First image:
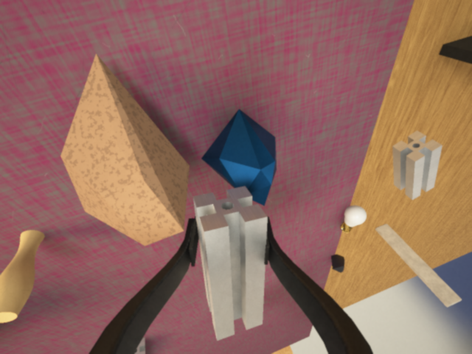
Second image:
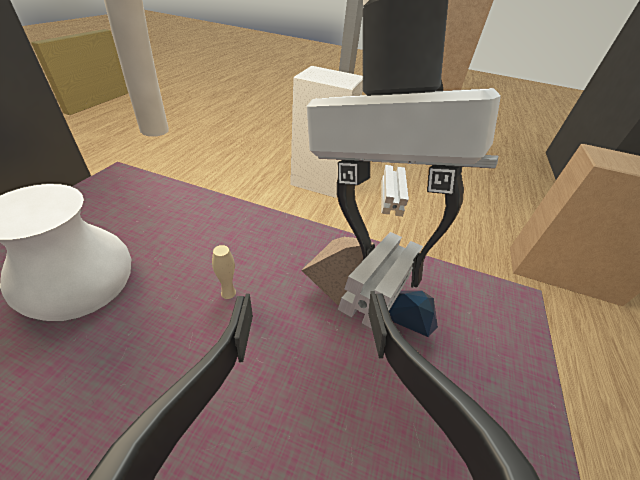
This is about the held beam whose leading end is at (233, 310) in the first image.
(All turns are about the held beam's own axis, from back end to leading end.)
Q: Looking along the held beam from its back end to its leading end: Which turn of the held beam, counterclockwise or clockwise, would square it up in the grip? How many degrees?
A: clockwise, 16.3 deg
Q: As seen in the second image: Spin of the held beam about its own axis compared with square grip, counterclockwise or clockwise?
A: clockwise
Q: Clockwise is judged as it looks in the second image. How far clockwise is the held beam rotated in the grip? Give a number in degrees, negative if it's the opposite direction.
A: +16.3
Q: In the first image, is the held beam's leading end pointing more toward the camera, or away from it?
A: away
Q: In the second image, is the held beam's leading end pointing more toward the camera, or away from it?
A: toward
